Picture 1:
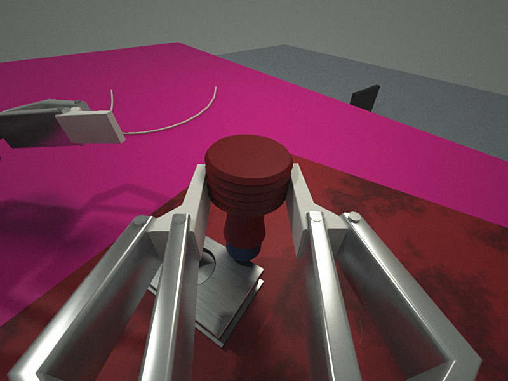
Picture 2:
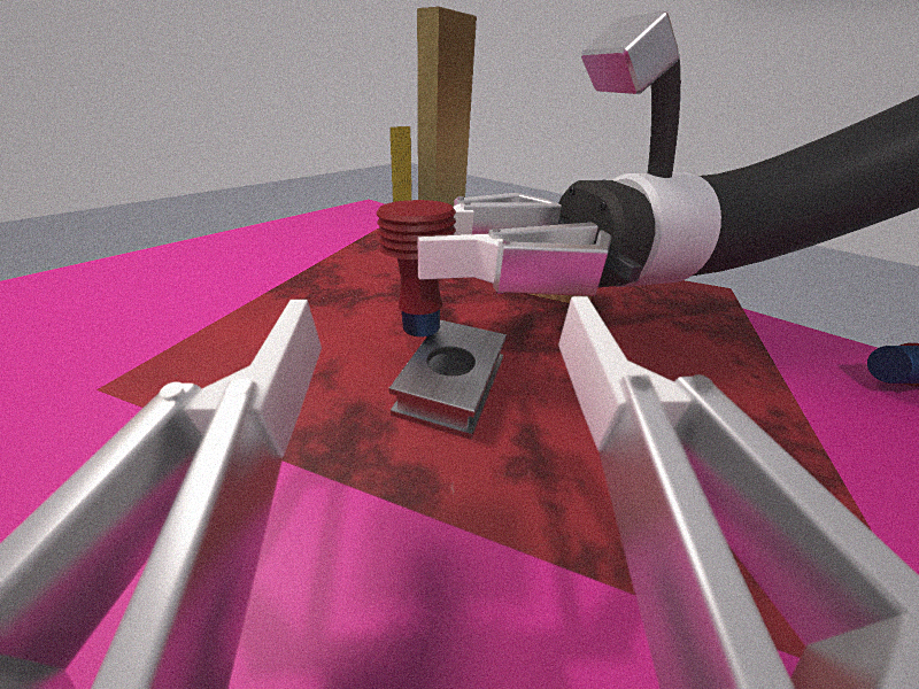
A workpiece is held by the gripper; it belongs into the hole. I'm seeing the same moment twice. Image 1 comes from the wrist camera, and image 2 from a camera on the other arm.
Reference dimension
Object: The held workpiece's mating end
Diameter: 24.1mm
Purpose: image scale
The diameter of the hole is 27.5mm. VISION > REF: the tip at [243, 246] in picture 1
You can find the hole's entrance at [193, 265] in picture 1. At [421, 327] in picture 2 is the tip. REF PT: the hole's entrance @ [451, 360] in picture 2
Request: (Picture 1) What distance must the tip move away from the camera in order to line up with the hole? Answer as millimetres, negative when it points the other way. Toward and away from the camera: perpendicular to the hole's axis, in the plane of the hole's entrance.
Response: -3.7
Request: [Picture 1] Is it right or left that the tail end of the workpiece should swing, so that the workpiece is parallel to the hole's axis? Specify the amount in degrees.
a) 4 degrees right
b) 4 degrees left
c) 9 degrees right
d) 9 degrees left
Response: b
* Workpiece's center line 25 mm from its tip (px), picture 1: [245, 222]
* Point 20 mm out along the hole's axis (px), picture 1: [188, 247]
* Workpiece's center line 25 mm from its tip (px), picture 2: [420, 292]
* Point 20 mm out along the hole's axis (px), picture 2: [452, 332]
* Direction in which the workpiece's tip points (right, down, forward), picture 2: [0.00, 0.85, 0.52]
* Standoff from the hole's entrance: 3.5 mm
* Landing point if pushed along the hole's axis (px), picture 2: [421, 332]
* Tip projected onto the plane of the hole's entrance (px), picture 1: [243, 249]
